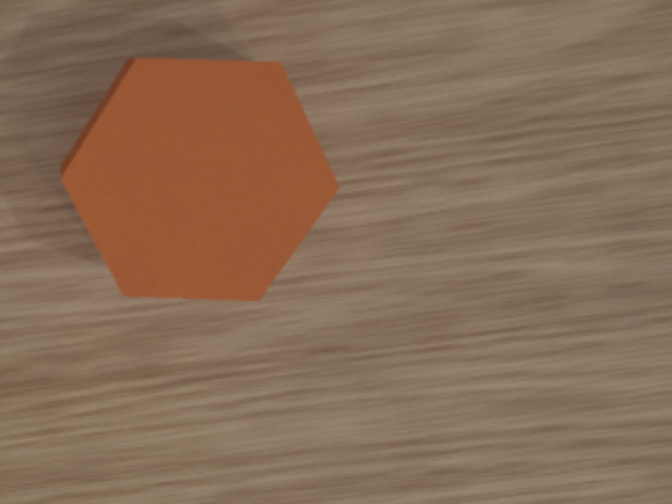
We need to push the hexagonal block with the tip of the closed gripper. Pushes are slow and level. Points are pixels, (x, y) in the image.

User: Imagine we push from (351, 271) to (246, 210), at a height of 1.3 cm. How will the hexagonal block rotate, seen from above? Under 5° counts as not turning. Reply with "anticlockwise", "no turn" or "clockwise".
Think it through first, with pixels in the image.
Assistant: In the image, it goes mostly left.
The center of mass is at (191, 176).
The push's line passes through the center of mass.
Pushing left, through the center of mass, slides it with almost no turn.
Answer: no turn
